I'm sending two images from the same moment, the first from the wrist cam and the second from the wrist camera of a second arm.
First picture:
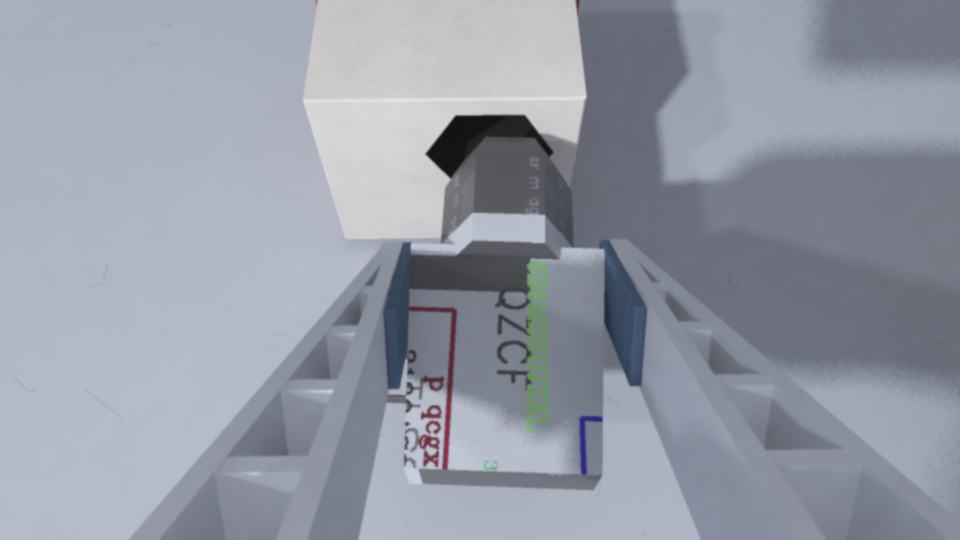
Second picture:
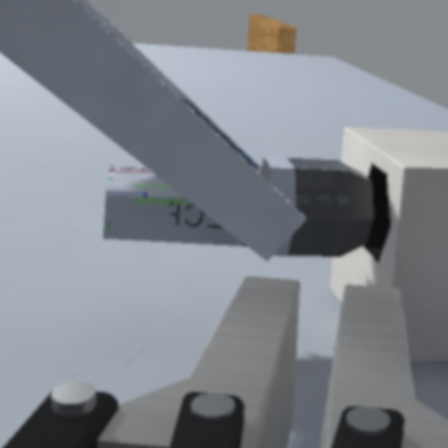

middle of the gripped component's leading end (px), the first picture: (508, 163)
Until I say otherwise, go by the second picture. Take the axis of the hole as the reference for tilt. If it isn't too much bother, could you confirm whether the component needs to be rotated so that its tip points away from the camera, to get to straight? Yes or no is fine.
Yes
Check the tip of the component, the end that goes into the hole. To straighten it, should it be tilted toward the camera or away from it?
Away from it
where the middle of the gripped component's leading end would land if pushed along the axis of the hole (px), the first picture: (508, 147)
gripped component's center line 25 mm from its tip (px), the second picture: (284, 205)
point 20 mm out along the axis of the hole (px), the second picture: (313, 210)
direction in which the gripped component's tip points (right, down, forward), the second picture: [0.97, 0.06, 0.23]
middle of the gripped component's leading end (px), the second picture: (364, 208)
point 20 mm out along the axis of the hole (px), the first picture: (491, 218)
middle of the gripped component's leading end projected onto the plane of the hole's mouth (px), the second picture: (380, 208)
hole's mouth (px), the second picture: (375, 212)
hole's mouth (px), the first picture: (489, 153)
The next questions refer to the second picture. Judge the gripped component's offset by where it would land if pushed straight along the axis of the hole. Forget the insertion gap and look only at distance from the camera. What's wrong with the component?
Too close to the camera.
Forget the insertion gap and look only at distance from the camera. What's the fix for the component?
Move it away from the camera.
